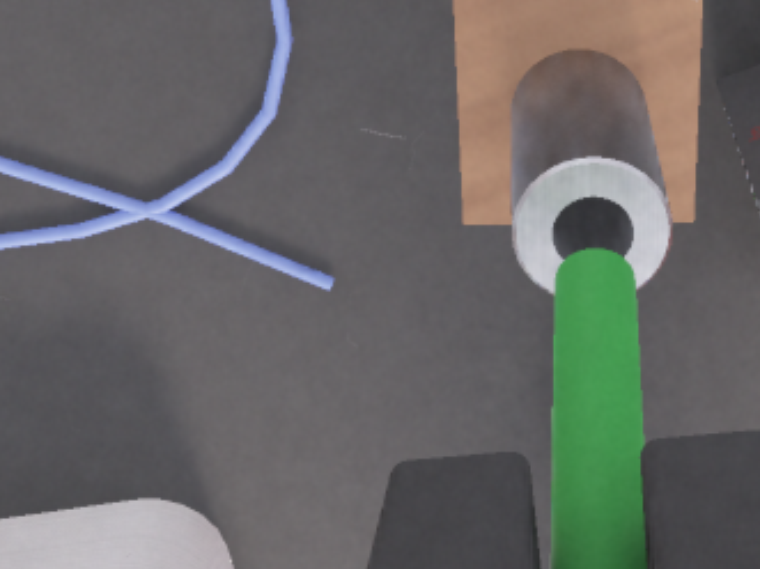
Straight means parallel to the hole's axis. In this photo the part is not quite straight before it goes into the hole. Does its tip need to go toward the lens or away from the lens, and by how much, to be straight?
Away from the lens, 10°

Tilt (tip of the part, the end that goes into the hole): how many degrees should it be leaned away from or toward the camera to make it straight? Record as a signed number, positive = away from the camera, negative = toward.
10°

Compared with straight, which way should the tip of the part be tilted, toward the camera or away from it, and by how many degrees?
Away from the camera, 10°

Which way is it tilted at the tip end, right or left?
right

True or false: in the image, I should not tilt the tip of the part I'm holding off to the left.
False

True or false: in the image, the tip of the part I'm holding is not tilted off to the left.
True
